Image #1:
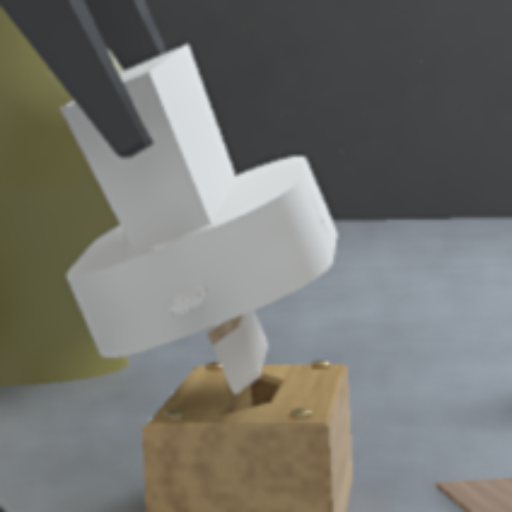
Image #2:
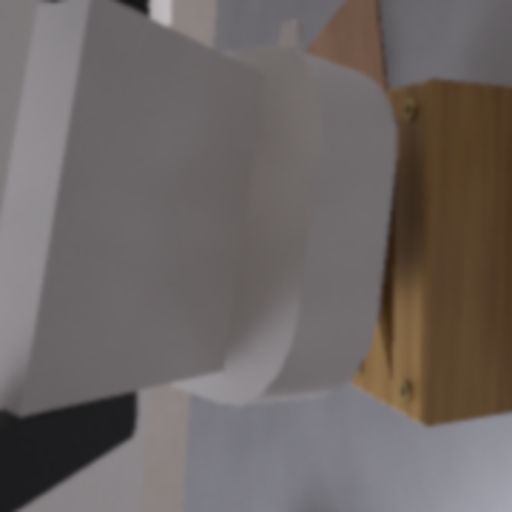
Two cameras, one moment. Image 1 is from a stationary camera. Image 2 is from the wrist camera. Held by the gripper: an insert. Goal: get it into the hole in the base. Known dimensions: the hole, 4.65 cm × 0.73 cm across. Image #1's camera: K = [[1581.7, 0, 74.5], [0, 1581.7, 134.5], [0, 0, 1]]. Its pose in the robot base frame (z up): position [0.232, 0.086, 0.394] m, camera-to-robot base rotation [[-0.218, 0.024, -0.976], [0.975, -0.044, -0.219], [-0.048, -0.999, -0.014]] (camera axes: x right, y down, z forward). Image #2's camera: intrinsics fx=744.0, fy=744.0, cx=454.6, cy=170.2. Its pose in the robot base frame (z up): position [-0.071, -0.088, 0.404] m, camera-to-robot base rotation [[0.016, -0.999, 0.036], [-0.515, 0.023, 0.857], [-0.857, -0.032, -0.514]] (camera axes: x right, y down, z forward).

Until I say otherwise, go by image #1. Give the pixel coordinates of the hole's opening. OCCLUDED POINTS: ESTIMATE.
[256, 390]
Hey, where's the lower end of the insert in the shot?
[253, 364]
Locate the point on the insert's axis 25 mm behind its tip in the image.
[204, 248]
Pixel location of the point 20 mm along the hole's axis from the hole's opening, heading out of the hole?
[251, 290]
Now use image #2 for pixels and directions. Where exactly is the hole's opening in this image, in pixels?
[384, 247]
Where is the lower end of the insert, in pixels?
[358, 234]
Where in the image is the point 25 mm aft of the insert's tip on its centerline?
[255, 221]
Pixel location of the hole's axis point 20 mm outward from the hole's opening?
[289, 249]
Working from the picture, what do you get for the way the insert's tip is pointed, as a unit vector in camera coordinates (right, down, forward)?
[0.63, 0.15, 0.76]
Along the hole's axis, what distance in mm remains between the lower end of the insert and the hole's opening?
5.7 mm
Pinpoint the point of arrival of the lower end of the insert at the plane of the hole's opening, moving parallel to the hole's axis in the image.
[384, 234]
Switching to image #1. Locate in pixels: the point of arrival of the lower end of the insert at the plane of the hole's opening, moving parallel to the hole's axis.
[255, 393]
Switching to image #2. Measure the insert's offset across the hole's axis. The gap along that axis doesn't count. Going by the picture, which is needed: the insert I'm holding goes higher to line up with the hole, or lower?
lower
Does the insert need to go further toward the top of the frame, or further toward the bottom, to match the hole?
Further toward the bottom
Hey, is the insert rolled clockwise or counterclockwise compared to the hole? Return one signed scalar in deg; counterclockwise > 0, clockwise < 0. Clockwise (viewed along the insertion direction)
0
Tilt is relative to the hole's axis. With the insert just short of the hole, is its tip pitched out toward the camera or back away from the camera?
Back away from the camera
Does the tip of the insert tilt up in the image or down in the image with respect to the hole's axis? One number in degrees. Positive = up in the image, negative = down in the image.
-5
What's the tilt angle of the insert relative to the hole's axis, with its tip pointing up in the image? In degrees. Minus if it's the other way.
-5
